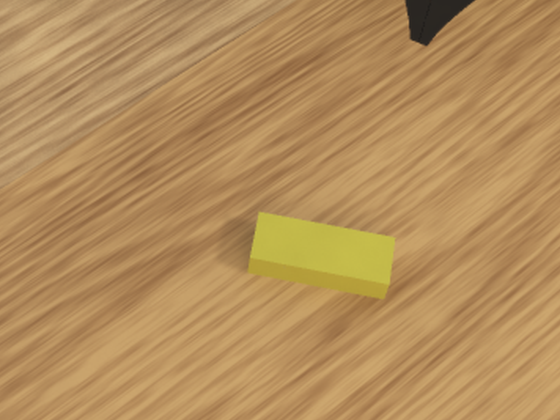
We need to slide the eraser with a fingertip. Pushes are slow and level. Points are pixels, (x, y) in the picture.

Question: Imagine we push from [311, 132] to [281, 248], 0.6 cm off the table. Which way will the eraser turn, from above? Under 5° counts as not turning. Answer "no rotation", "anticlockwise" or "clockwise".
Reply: anticlockwise
